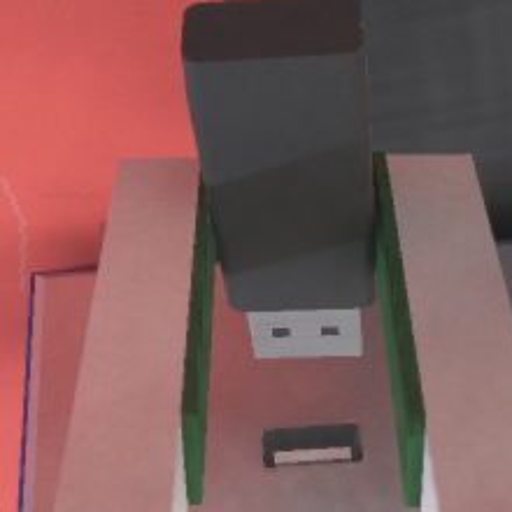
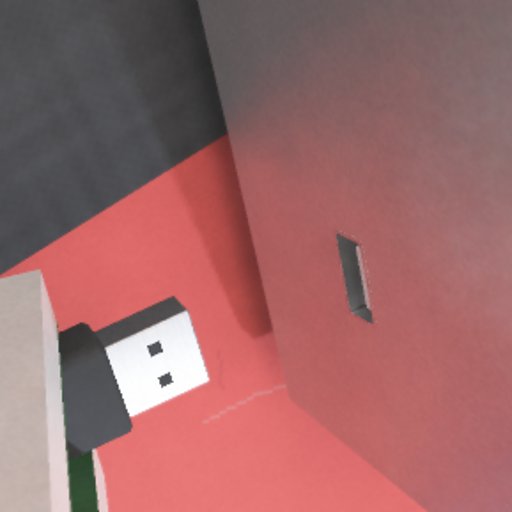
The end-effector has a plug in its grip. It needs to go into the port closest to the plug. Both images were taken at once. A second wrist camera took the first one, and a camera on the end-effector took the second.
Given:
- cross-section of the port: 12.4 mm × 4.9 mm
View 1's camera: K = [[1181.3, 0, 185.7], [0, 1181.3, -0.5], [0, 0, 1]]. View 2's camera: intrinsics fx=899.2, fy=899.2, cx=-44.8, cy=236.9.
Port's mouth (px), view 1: (311, 445)
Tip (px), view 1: (308, 339)
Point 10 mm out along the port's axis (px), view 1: (311, 411)
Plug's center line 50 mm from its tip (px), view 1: (271, 35)
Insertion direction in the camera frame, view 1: [0.08, 0.68, 0.73]
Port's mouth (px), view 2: (354, 278)
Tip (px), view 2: (192, 337)
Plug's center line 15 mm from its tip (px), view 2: (89, 385)
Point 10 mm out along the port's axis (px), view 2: (288, 308)
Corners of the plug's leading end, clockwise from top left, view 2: (173, 294), (188, 309), (210, 381), (195, 363)
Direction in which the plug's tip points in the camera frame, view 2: [0.91, -0.41, 0.03]
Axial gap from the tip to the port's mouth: 22.5 mm
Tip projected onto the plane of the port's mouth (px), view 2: (340, 271)
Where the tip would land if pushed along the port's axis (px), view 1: (308, 422)
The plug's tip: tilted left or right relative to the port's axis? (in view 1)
Right
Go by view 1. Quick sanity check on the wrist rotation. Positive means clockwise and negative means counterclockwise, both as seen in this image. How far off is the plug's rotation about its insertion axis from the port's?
4.3°
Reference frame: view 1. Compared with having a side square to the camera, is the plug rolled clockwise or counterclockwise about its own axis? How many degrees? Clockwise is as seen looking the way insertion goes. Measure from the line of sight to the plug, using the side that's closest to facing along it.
Clockwise, 4.4°
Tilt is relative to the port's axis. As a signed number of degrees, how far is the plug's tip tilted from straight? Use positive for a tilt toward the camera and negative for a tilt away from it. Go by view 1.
+2.8°
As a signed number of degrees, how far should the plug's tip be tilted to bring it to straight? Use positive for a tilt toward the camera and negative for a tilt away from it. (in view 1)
-2.8°
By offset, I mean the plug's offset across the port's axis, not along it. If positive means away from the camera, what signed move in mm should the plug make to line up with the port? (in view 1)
-3.0 mm
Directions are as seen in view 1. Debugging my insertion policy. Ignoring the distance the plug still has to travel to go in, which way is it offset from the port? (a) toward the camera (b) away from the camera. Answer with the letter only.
b
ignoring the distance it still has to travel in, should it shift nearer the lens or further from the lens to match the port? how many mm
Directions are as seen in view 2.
nearer the lens, 2.5 mm
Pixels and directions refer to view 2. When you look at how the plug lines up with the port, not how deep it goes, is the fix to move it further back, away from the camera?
No
